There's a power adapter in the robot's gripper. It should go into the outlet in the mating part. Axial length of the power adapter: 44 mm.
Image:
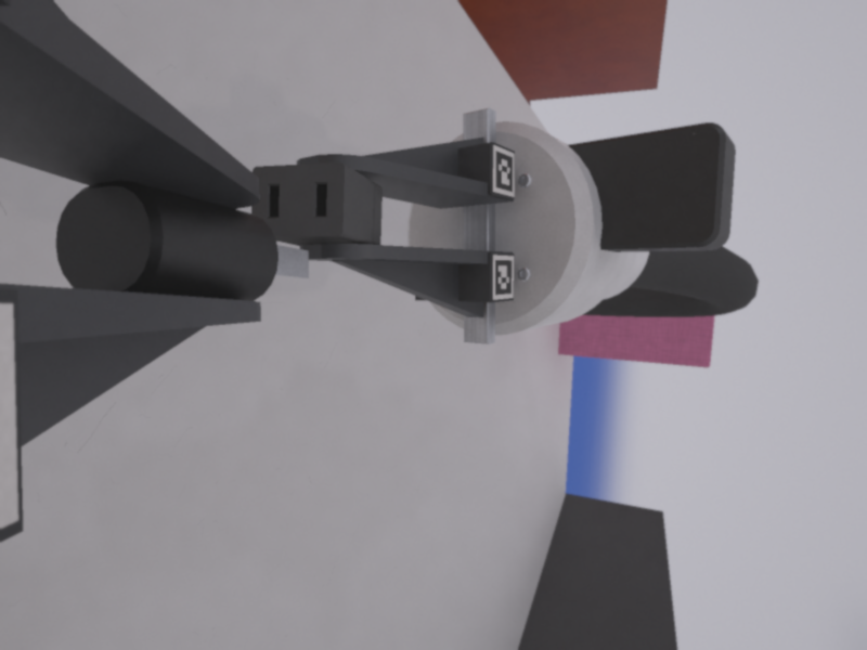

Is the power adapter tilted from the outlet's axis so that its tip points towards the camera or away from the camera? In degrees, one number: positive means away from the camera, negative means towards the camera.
-4.4
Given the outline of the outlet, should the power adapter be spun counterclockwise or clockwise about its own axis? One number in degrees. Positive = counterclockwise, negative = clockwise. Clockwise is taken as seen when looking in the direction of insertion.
-2.7
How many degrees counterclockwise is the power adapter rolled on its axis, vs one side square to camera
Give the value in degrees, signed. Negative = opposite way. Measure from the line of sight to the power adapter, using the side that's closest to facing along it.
8.9
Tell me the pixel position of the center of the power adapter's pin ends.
(284, 266)
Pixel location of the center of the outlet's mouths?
(296, 200)
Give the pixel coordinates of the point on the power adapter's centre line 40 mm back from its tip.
(127, 244)
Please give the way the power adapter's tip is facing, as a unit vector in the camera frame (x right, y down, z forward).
[0.35, -0.02, 0.94]
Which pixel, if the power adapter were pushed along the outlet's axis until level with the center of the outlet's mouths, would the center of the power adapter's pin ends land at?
(286, 266)
